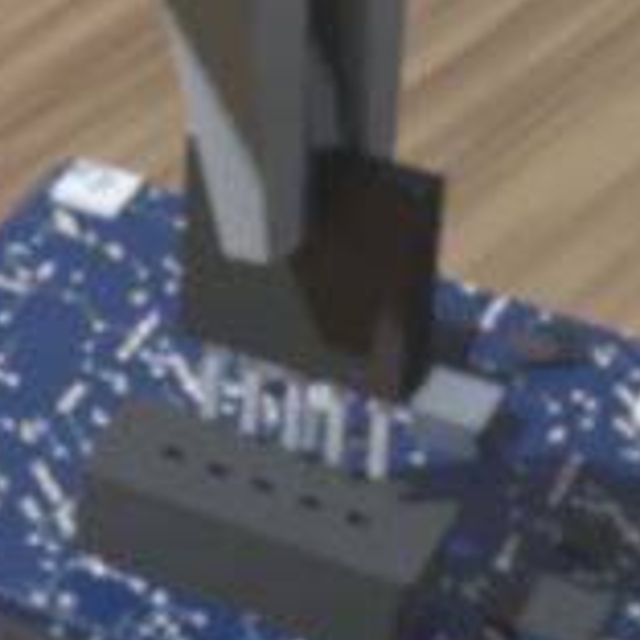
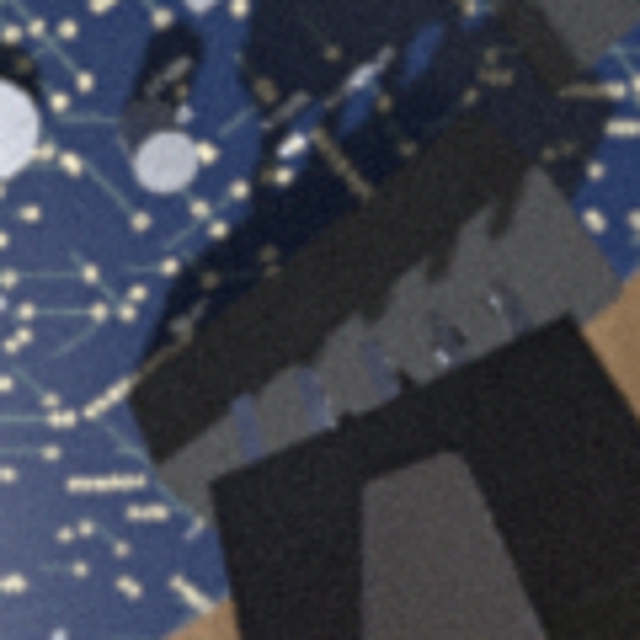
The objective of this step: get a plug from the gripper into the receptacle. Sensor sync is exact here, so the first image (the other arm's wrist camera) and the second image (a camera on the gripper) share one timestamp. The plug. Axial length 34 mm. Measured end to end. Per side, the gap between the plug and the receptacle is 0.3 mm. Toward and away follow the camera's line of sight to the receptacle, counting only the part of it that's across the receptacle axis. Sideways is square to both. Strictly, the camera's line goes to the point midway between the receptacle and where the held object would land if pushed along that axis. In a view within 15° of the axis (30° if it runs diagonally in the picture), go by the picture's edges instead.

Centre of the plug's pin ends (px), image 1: (293, 444)
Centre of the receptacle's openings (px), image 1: (267, 484)
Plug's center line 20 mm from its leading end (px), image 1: (305, 274)
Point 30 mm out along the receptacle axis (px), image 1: (309, 244)
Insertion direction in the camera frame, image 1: [-0.03, 0.85, 0.52]
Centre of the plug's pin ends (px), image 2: (371, 347)
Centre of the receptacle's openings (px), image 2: (400, 384)
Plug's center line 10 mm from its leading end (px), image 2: (403, 426)
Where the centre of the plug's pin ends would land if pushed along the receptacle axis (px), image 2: (363, 336)
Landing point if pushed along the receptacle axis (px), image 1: (291, 456)

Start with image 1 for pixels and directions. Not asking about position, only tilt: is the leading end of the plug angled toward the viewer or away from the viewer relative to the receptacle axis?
Toward

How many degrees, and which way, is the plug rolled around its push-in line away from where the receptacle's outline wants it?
11.6° clockwise.

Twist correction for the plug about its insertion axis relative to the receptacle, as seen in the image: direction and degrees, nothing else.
counterclockwise 11.6°

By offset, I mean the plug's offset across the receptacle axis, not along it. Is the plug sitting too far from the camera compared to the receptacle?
Yes

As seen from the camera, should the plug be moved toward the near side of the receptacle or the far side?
near
